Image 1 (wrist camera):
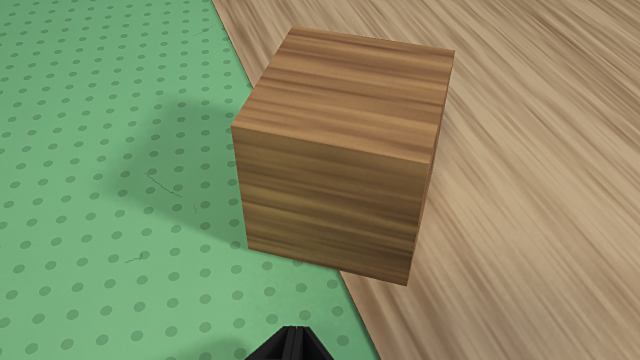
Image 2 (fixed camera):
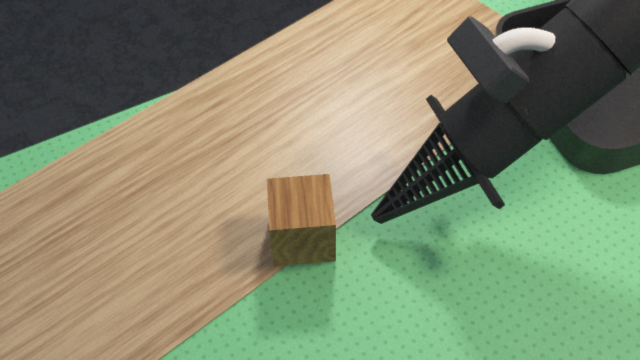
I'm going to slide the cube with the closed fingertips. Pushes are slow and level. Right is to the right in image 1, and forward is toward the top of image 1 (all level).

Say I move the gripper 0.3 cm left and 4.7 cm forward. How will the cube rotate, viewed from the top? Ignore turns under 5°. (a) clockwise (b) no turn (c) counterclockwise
a

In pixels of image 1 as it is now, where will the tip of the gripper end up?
(290, 200)

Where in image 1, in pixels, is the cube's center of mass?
(348, 152)

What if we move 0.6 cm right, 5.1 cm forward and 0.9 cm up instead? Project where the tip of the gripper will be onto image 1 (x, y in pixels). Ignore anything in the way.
(320, 168)

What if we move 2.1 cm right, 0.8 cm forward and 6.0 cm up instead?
(408, 126)

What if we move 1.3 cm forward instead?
(297, 300)
